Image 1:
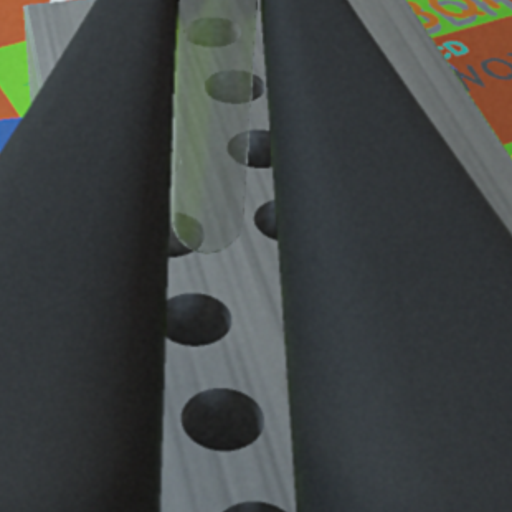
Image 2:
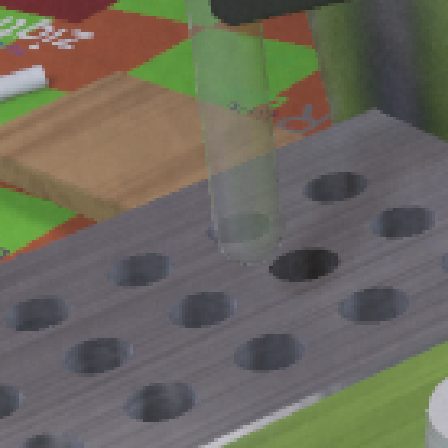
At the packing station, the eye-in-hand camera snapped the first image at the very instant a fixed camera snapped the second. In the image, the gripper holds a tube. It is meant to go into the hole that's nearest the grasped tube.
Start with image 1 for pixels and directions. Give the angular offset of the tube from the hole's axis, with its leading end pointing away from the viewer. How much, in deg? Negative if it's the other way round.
2.3
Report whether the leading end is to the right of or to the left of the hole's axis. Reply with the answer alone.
Right
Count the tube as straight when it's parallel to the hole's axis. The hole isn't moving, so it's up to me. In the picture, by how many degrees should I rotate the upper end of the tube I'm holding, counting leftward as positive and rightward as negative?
1.5°
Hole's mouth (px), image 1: (193, 319)
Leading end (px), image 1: (206, 243)
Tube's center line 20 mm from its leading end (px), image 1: (212, 112)
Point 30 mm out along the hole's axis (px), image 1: (194, 125)
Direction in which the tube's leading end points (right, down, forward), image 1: [0.02, 0.82, 0.57]
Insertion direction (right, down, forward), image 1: [0.04, 0.85, 0.53]
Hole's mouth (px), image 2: (269, 352)
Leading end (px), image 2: (253, 261)
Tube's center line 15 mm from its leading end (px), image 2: (239, 149)
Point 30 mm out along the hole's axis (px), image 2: (237, 136)
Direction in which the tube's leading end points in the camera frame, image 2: [0.13, 0.81, 0.58]
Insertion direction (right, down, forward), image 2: [0.16, 0.78, 0.61]
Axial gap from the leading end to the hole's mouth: 12.5 mm
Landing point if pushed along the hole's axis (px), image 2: (266, 347)
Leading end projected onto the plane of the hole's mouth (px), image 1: (205, 319)
